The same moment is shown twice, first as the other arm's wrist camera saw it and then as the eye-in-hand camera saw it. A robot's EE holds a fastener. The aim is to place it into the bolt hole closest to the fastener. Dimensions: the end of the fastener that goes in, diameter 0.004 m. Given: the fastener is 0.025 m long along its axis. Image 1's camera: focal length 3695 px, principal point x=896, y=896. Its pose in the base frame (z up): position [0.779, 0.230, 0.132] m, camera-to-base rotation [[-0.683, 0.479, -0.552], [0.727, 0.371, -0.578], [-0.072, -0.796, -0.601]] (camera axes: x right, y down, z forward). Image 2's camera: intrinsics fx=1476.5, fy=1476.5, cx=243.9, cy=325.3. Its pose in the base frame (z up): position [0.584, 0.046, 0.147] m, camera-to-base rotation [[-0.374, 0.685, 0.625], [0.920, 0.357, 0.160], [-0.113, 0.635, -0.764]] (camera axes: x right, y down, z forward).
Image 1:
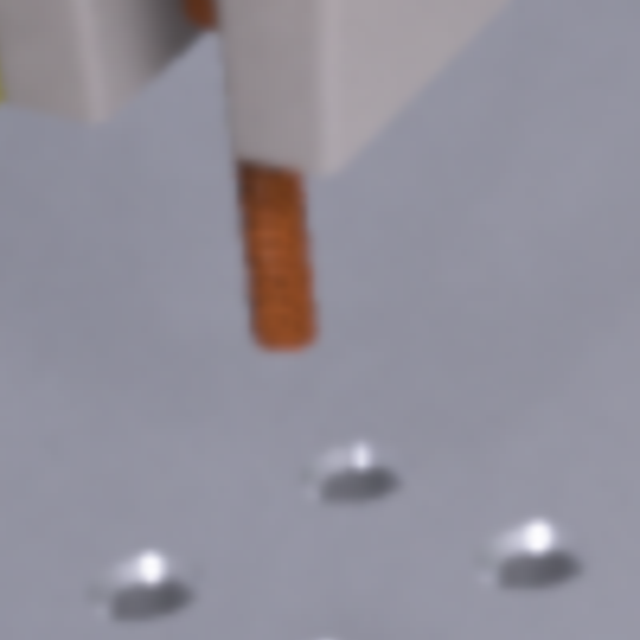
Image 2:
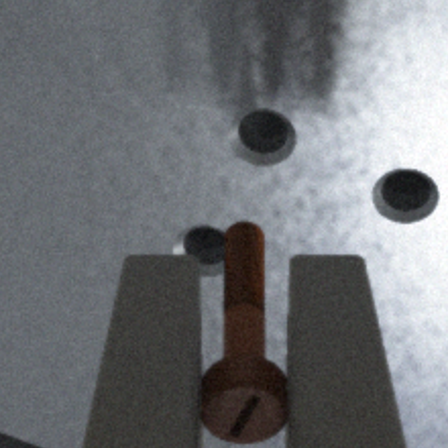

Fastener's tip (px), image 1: x=285, y=336
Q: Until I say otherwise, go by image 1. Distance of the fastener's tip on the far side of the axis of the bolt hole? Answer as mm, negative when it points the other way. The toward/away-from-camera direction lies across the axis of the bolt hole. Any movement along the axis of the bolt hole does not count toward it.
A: -3
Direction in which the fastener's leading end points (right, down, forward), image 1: [-0.02, 0.76, 0.65]
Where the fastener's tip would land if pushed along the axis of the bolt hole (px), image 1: x=317, y=506
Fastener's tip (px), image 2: x=244, y=236
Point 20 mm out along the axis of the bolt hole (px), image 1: x=301, y=175
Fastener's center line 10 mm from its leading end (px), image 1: x=270, y=186
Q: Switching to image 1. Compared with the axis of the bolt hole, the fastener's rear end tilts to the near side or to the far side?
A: Near side
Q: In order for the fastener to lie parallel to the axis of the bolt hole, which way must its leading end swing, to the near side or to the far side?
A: Near side
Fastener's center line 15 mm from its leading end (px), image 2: x=244, y=338
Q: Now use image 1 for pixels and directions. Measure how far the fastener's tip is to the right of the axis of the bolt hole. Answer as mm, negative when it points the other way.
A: -3
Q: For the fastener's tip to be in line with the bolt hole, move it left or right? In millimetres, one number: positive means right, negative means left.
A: +3
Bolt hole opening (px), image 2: x=262, y=137
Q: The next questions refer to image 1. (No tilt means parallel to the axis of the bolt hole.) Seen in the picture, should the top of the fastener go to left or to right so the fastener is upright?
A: left
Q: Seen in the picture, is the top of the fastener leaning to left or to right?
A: right
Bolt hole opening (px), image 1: x=356, y=473
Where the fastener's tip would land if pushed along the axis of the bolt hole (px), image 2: x=256, y=170
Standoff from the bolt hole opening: 12 mm
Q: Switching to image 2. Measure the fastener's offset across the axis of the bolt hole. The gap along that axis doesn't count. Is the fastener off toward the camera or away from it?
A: away
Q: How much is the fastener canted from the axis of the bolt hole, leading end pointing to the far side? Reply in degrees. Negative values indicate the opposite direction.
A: 0
